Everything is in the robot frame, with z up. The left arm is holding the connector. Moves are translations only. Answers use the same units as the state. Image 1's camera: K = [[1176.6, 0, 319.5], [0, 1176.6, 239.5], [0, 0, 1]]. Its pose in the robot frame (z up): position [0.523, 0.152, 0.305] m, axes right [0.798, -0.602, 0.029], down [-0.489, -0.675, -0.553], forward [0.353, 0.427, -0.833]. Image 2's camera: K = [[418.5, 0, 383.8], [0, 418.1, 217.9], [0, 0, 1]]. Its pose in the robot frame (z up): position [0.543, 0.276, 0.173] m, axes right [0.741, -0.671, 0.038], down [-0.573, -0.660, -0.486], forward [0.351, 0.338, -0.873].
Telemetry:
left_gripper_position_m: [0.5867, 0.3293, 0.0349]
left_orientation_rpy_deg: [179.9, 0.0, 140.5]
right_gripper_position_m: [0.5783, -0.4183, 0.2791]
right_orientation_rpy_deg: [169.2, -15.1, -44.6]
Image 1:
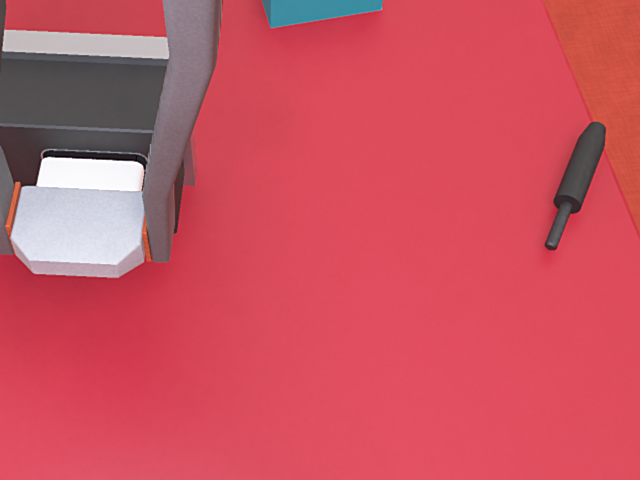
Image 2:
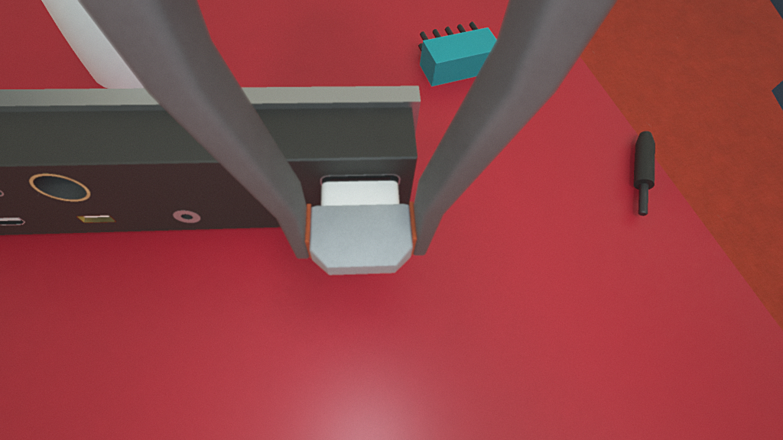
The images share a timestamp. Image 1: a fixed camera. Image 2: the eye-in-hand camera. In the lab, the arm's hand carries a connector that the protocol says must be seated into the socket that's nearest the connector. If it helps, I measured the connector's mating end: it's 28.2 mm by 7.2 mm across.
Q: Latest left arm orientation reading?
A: [179.9, 0.0, 140.5]
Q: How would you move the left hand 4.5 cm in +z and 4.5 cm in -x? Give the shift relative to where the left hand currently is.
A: [-0.0450, 0.0000, 0.0450]
